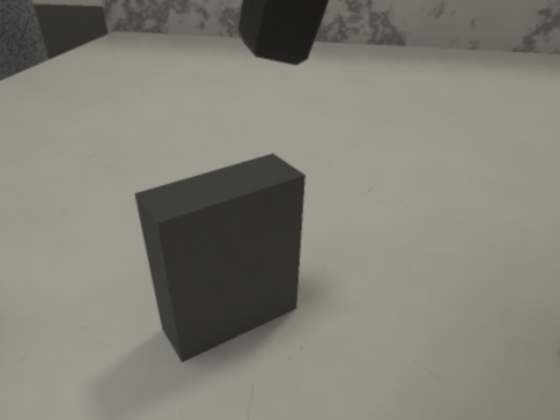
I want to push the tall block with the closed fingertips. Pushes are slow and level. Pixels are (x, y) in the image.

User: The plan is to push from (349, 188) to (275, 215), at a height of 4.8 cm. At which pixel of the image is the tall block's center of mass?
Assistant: (226, 259)

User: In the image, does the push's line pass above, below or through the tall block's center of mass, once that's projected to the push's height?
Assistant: Through it

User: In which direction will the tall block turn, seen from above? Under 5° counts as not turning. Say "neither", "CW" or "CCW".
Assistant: neither
